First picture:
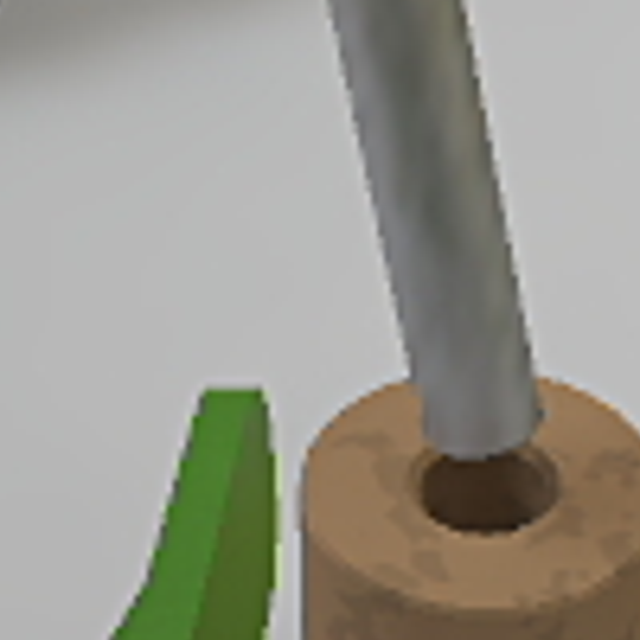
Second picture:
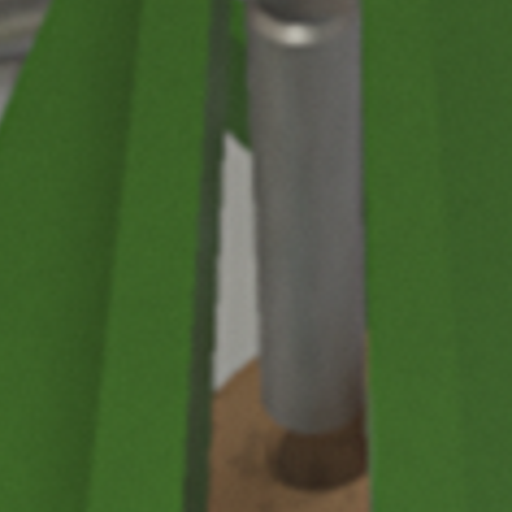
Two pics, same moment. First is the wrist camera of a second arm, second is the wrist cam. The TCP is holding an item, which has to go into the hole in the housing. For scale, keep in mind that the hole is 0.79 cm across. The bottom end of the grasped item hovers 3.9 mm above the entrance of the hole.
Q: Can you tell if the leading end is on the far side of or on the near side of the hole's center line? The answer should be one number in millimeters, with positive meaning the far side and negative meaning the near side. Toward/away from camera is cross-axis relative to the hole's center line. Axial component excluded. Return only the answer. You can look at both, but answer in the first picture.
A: 0.0
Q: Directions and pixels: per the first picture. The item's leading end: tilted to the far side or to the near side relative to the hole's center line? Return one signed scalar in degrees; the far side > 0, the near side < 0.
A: -9
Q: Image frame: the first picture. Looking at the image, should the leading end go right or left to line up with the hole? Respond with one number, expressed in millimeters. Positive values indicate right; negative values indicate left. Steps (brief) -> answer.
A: Leading end at (484, 433), hole at (483, 482)
Gap along the axis ≈ 3.9 mm
Pushed straight in, it lands at (482, 482)
Its miss has a component of 0.8 px left
Scale that way ≈ 16.76 px/mm
Offset = 0.8 / 16.76 = 0.0 mm
Answer: 0.0
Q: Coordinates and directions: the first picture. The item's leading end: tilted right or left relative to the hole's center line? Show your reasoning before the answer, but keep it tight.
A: Leading end at (484, 433)
20 mm back along its center line: (422, 129)
If it were straight, that would be at (497, 157)
The difference has a component of 76.8 px left
At about 18.35 px/mm, that's 76.8 / 18.35 = 4.2 mm
Its back end leans asin(4.2 / 20) = 12° that way, so its leading end points right
Answer: right
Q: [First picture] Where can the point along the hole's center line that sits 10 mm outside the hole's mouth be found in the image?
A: (489, 354)
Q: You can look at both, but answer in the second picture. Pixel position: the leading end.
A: (312, 400)
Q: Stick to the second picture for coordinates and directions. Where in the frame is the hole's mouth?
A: (328, 439)
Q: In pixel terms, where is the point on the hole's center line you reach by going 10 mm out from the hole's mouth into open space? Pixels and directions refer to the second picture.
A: (287, 339)
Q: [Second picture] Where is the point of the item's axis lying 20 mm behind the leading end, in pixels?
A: (307, 181)
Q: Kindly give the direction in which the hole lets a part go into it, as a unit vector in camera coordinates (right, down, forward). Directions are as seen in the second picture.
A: [0.29, 0.82, 0.50]
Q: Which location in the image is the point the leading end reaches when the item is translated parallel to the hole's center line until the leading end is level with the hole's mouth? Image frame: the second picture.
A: (328, 438)
